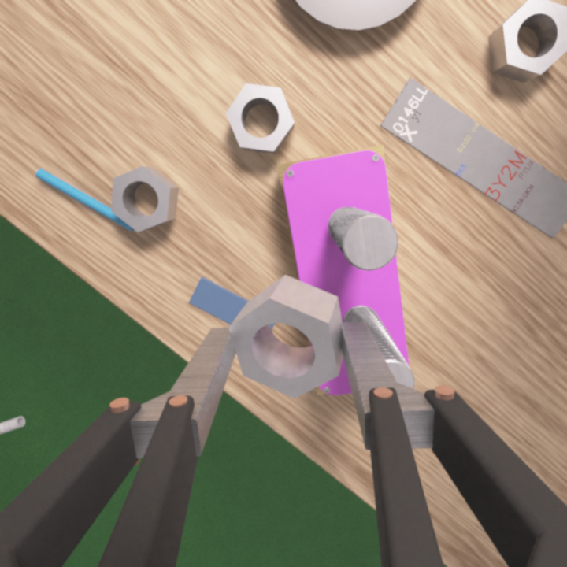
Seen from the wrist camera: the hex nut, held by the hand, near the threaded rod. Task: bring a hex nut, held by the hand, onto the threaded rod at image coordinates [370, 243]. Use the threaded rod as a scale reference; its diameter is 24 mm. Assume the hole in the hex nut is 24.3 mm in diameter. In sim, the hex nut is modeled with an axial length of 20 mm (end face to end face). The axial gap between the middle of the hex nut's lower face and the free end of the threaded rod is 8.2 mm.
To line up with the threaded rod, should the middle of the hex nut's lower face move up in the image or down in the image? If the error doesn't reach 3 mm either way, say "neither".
up
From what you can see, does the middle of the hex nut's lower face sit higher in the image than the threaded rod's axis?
no
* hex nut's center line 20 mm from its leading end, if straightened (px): (295, 340)
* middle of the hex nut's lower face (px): (296, 323)
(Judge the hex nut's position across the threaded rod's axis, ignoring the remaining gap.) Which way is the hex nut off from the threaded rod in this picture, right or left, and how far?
Left, 30.6 mm
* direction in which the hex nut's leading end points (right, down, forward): [0.26, -0.43, 0.86]
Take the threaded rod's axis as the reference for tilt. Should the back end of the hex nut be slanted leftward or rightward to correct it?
It should be slanted rightward.
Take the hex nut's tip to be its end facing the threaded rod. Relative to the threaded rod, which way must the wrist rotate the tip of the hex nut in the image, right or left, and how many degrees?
Left, 14 degrees
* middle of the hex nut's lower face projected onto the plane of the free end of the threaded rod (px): (296, 317)
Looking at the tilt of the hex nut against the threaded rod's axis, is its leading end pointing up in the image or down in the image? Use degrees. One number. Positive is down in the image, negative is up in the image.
-13
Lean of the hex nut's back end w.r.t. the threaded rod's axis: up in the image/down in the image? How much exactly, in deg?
down, 13°
